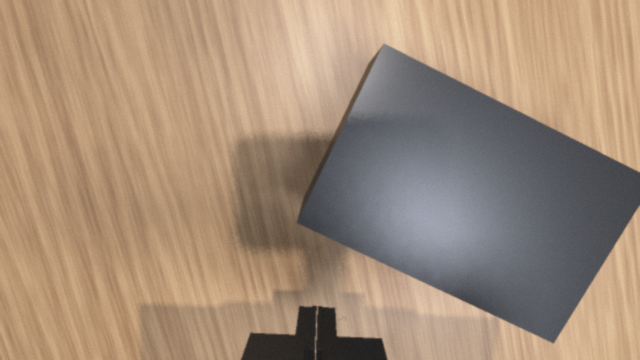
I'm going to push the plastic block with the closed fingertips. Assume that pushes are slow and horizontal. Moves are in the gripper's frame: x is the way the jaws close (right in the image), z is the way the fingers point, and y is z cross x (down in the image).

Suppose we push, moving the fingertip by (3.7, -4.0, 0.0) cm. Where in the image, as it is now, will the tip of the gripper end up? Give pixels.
(444, 213)

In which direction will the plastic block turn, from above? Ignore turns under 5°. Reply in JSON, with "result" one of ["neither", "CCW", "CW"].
{"result": "neither"}
